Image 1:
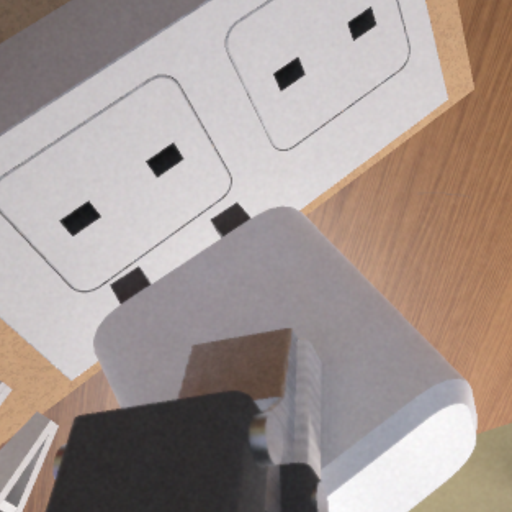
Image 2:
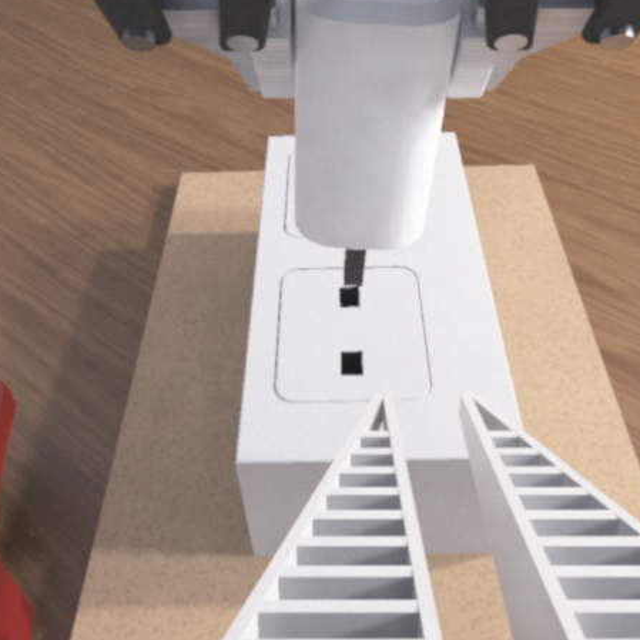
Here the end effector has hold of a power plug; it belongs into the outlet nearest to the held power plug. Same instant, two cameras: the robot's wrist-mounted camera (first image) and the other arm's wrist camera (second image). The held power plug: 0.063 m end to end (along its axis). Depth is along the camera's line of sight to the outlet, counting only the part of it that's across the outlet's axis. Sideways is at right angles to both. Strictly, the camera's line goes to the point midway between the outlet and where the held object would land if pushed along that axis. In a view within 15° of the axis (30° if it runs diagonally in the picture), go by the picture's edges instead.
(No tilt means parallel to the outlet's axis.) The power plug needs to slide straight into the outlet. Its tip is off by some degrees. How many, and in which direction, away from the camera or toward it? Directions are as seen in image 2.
3 degrees, away from the camera.

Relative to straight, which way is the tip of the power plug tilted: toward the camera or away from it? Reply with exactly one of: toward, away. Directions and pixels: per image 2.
away

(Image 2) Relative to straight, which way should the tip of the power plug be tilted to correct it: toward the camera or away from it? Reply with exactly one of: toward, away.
toward

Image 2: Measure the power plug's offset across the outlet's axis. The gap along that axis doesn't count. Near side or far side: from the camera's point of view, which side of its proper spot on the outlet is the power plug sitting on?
Far side

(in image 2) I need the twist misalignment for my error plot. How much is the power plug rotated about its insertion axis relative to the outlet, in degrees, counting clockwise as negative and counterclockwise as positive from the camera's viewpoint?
-2°

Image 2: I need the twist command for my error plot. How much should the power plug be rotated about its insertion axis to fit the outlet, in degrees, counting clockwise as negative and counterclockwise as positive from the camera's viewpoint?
2°

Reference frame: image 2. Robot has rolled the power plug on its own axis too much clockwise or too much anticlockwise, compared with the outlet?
clockwise

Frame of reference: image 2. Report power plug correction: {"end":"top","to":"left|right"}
{"end":"top","to":"left"}

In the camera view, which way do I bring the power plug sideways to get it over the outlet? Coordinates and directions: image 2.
To the left

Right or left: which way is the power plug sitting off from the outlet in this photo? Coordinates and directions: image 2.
right

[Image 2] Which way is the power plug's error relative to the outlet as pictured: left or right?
Right
